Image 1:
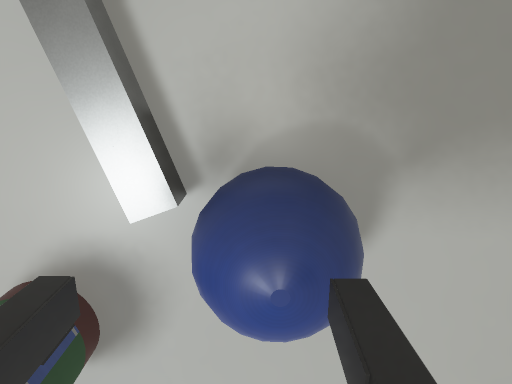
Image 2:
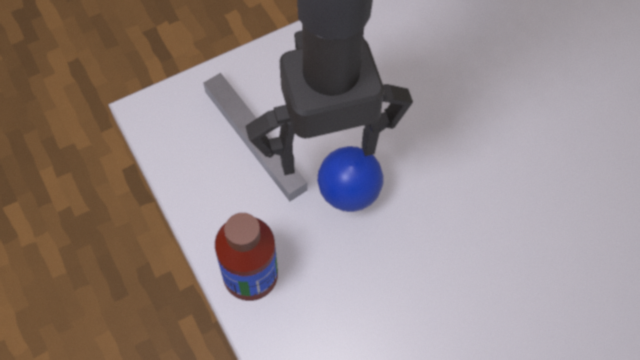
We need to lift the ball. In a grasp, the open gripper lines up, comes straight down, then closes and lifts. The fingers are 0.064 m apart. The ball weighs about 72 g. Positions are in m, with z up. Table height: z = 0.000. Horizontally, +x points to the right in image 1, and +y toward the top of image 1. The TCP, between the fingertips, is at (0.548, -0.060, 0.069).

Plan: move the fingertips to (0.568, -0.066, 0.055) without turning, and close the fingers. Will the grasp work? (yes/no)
no

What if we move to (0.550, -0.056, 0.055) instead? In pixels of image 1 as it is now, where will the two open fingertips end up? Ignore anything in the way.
(107, 256) and (327, 258)

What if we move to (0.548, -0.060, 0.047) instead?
(113, 256) and (315, 257)
